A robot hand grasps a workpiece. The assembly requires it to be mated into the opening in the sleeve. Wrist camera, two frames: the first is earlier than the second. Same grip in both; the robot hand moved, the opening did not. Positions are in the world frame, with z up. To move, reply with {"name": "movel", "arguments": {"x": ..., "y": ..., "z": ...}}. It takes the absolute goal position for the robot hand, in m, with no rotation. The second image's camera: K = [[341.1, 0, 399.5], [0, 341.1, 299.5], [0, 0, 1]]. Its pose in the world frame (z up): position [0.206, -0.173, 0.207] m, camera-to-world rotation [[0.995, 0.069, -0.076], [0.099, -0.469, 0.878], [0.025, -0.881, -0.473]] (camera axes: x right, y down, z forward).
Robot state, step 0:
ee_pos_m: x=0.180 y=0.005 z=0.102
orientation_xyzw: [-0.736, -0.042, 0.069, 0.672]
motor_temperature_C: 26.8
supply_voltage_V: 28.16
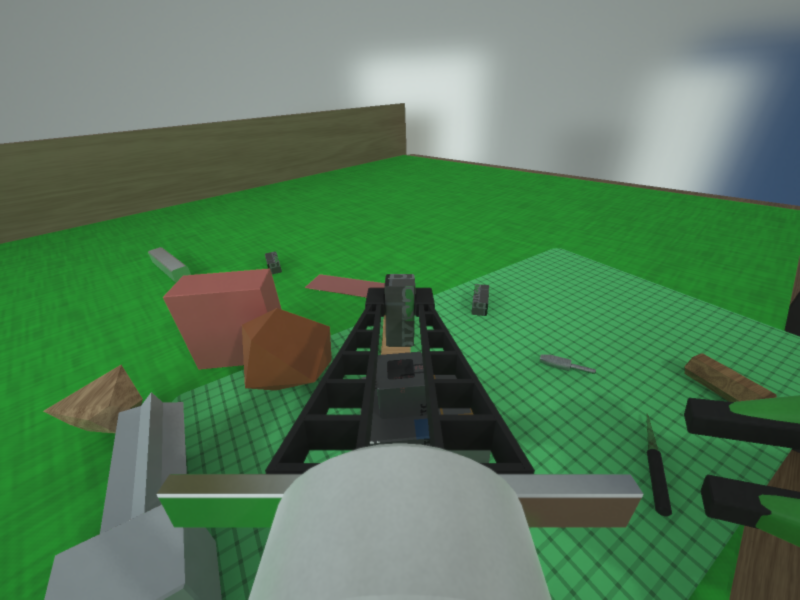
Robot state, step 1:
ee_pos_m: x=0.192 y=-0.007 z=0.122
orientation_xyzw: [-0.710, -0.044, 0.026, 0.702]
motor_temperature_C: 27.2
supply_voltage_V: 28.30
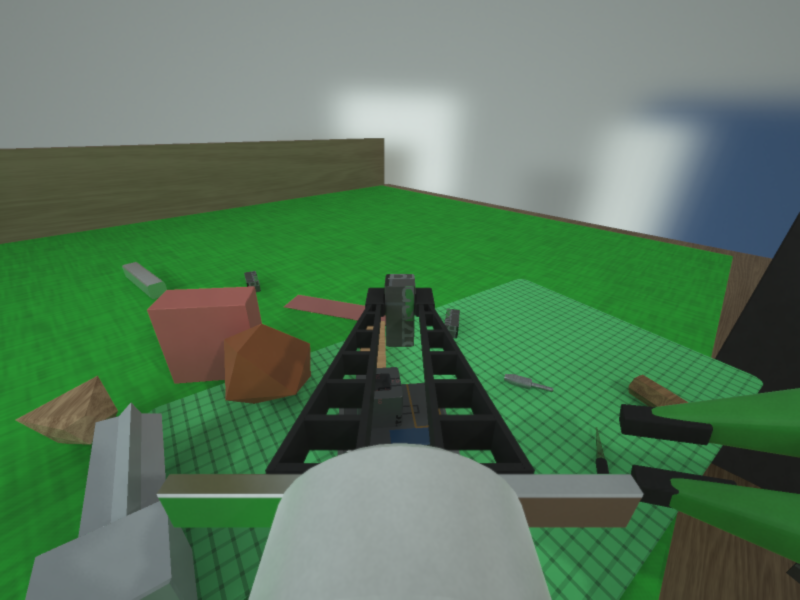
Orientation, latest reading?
[-0.710, -0.044, 0.026, 0.702]
